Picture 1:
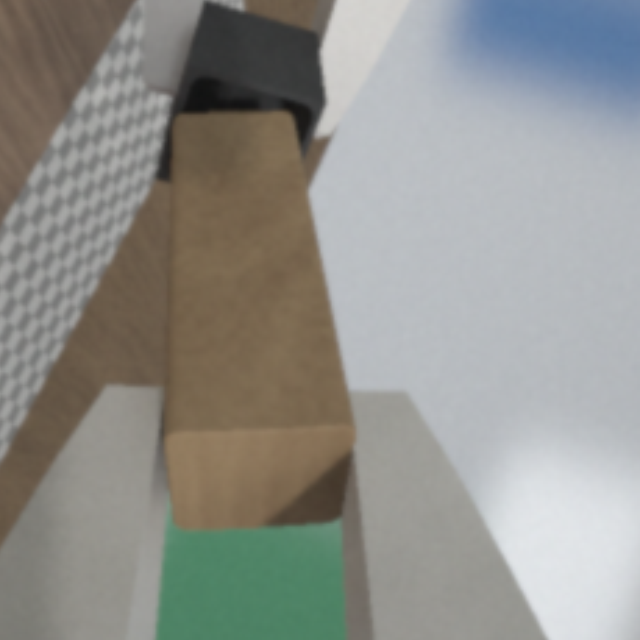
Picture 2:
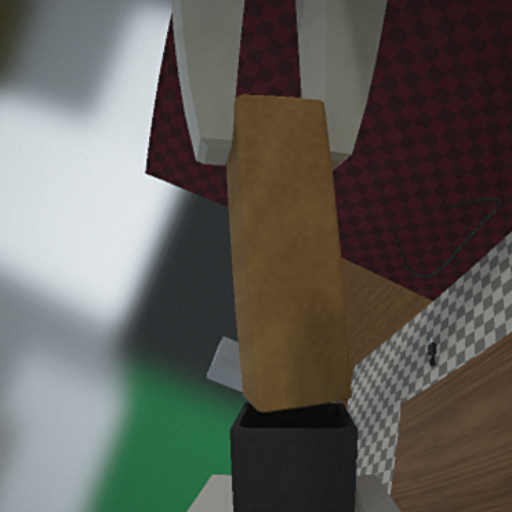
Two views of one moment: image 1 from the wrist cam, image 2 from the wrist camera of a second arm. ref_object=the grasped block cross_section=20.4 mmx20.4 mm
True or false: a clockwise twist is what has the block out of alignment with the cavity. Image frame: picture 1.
False

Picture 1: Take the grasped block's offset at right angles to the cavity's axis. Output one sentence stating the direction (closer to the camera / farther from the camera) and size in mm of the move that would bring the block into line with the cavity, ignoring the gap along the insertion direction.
Move it 1.9 mm closer to the camera.

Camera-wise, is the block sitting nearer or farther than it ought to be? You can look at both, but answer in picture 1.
farther

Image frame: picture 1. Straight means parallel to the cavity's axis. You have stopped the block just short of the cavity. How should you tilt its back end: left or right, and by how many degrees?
Left, 5°

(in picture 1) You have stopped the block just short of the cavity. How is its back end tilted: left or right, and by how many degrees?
Right, 5°
